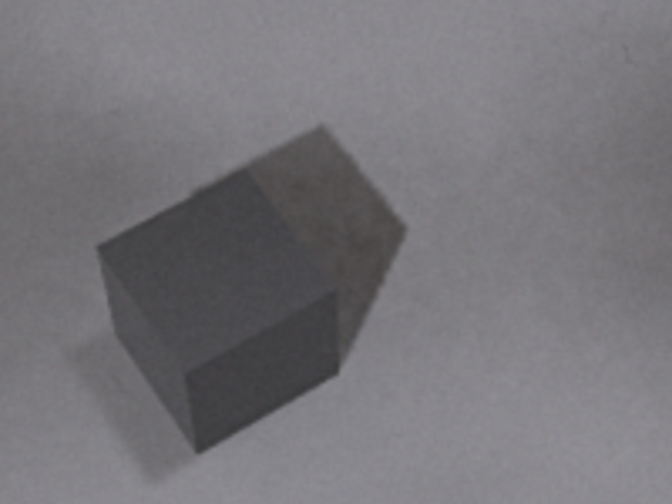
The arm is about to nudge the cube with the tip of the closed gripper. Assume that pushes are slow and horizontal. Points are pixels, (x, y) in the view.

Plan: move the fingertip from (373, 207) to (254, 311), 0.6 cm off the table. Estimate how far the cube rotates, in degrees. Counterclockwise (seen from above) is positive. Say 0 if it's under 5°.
0
